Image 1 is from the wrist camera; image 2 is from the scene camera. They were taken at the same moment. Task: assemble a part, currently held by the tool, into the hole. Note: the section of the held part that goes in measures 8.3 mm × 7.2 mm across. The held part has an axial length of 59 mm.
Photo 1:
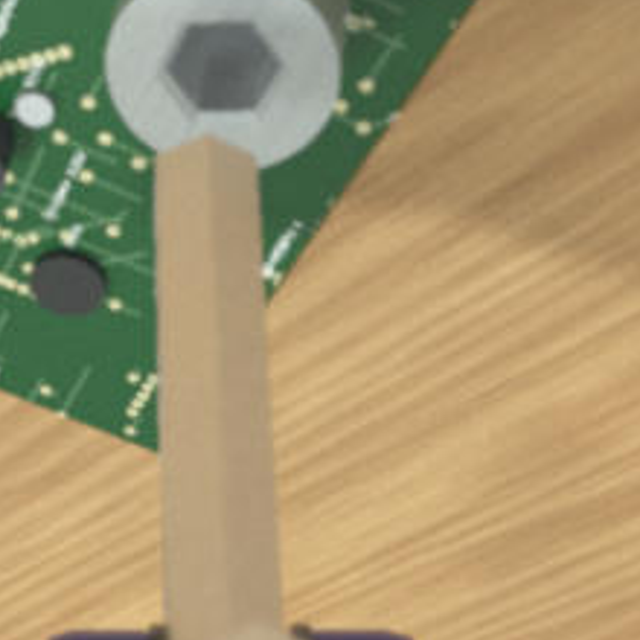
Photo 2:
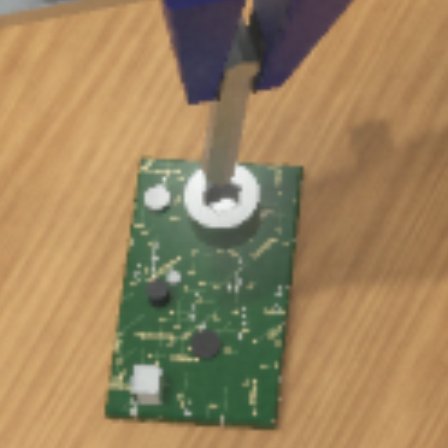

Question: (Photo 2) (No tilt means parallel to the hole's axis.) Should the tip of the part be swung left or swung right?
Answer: It should be swung right.

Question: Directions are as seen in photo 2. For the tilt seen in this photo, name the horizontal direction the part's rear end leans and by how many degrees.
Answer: Right, 9°

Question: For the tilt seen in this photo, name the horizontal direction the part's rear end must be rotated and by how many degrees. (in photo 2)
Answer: Left, 9°

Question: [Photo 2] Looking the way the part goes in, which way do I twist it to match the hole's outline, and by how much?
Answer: Clockwise, 22°

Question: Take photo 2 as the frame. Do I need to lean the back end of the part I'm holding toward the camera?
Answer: No.
